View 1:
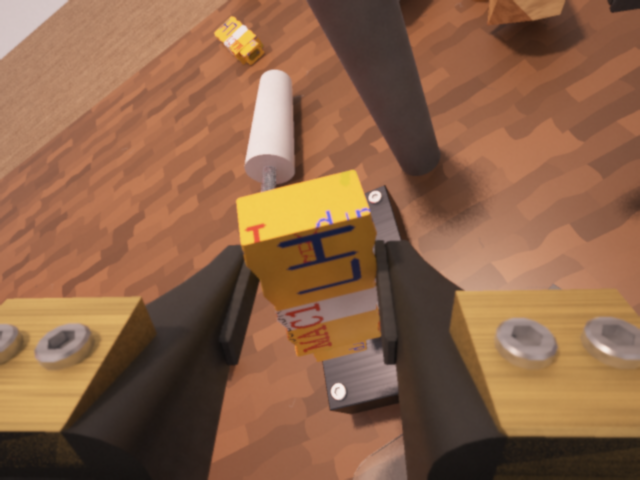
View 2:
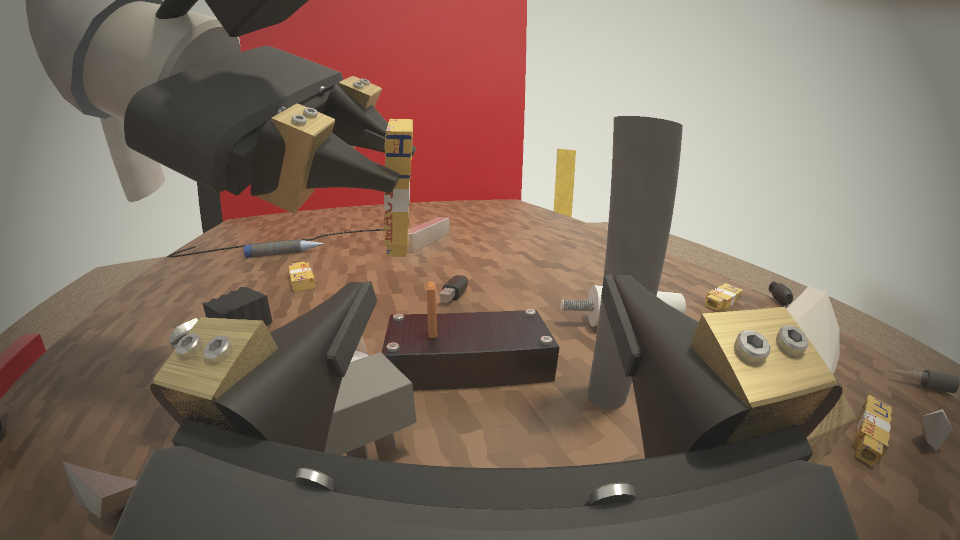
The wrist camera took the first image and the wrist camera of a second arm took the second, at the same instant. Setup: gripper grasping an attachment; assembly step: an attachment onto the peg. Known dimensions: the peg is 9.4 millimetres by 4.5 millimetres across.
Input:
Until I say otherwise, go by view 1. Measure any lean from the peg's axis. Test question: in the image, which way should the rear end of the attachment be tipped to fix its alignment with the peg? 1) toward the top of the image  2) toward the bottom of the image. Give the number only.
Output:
2

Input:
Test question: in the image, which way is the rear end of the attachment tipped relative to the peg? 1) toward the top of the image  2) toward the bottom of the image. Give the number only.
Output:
1

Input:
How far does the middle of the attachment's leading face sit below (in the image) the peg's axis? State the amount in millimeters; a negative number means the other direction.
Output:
15

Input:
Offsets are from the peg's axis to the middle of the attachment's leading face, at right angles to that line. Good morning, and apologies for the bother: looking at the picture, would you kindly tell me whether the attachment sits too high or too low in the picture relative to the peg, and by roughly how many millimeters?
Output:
Too low, by 15 mm

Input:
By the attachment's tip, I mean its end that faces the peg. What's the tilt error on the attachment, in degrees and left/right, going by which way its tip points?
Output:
18° left

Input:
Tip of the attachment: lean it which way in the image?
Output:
Right

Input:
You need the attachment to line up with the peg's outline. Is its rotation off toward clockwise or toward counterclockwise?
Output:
It's off toward counterclockwise.

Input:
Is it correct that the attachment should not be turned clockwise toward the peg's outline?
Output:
No

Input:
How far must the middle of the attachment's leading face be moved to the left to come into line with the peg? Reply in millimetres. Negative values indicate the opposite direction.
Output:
3

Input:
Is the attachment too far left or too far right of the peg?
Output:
right

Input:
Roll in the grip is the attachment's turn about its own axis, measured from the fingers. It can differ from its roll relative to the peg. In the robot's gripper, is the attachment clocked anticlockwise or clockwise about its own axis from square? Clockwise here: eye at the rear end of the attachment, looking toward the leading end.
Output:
Anticlockwise
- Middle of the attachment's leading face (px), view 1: [338, 340]
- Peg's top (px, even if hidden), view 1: [352, 306]
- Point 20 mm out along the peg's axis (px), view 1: [326, 287]
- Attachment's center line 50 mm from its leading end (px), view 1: [309, 236]
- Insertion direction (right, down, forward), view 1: [0.43, 0.41, 0.80]
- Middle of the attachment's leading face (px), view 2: [397, 248]
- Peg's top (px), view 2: [430, 284]
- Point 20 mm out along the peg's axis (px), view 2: [429, 244]
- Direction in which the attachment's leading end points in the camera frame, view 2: [-0.14, 0.78, 0.61]
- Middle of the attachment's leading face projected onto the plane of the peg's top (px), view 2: [399, 285]
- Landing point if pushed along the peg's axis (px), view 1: [361, 352]

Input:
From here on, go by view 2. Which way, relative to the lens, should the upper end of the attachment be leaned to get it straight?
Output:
Away from the lens

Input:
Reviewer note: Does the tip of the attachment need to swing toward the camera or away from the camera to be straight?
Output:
The tip needs to swing 19° toward the camera.
